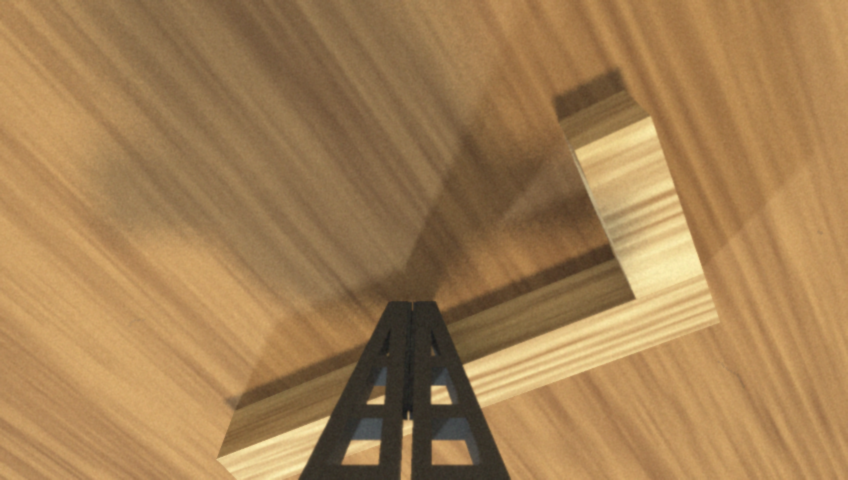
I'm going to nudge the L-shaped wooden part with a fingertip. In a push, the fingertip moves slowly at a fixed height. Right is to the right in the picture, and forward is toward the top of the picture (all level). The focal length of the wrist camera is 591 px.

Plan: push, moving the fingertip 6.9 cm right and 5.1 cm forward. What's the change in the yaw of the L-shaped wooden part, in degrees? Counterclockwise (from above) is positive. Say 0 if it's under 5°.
-8
